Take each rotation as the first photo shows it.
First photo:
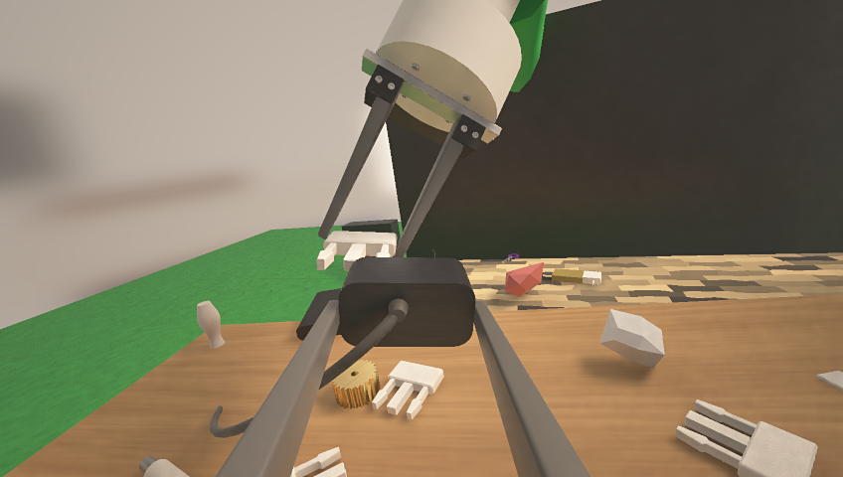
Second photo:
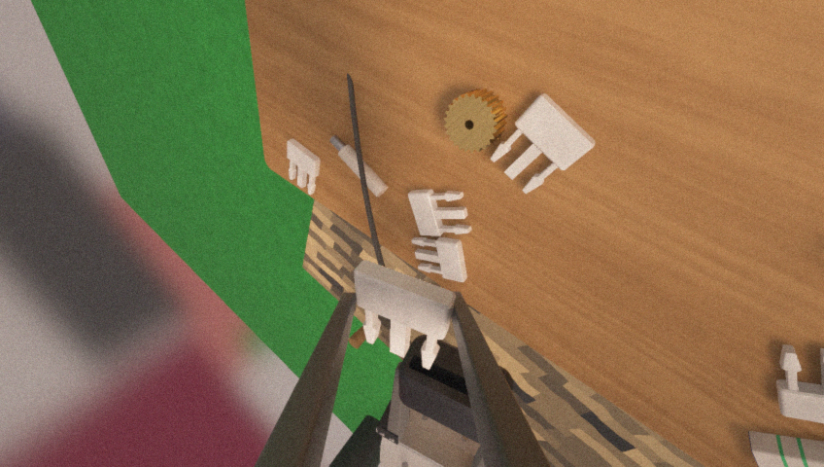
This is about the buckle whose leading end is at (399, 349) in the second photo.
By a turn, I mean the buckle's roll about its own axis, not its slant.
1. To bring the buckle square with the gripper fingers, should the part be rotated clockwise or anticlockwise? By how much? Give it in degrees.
Clockwise, 25°

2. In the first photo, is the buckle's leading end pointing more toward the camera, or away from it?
Toward

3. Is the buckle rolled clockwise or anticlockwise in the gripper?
Anticlockwise
